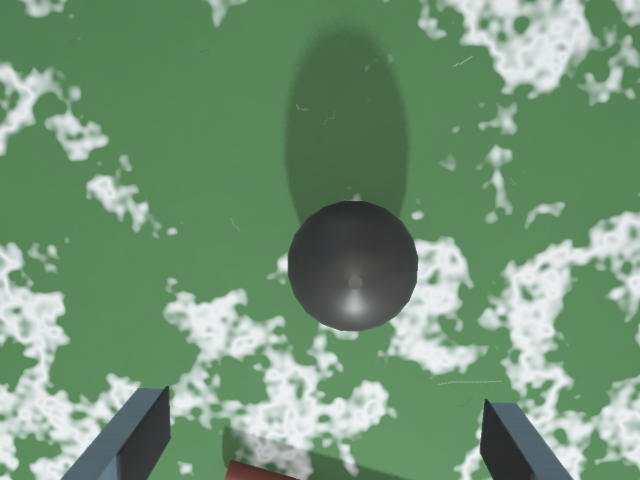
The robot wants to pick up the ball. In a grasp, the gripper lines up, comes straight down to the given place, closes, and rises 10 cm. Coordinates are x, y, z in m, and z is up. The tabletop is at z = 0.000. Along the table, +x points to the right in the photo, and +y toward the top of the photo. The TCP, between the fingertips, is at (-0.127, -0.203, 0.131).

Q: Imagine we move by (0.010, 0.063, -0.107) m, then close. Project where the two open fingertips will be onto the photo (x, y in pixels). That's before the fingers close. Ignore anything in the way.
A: (261, 172) and (440, 177)

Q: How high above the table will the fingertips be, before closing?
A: 0.024 m

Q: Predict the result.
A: The fingers miss it, and close on air.

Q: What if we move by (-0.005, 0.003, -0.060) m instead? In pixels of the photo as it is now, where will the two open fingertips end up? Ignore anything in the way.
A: (208, 325) and (420, 333)

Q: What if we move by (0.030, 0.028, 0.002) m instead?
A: (273, 321) and (607, 333)

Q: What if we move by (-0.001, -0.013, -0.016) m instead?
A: (187, 422) and (461, 433)
